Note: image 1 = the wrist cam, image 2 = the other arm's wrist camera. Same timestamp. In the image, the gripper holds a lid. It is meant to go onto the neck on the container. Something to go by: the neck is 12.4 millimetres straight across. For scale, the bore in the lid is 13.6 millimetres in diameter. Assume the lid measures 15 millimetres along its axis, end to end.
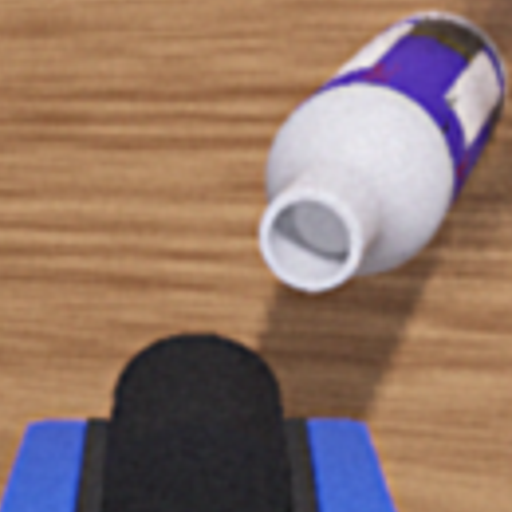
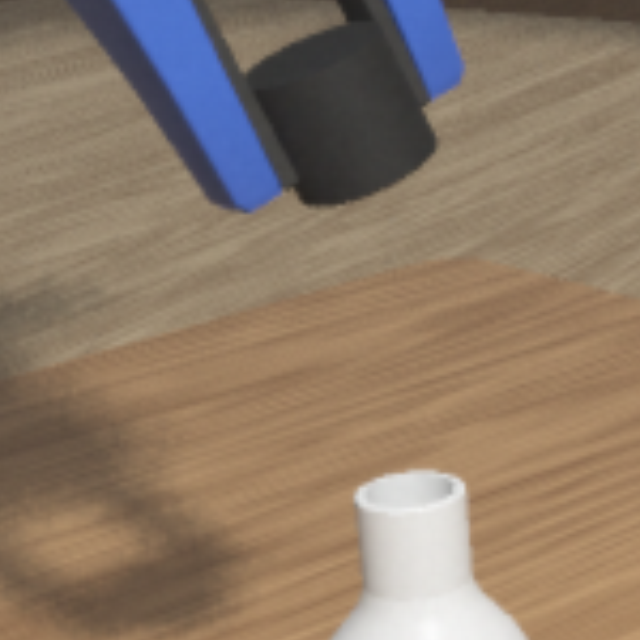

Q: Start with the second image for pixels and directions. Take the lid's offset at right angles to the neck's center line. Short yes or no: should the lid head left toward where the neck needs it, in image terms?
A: No

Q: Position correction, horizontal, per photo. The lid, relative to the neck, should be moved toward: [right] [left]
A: Right

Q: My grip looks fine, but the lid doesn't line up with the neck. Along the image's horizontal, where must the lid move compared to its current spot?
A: To the right of it.

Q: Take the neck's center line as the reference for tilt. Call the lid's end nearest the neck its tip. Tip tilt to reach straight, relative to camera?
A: 4° toward the camera.

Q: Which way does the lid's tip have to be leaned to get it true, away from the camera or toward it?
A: Toward

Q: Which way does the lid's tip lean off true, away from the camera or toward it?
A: Away

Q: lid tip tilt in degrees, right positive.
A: 20

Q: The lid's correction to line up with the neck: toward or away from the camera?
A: Toward
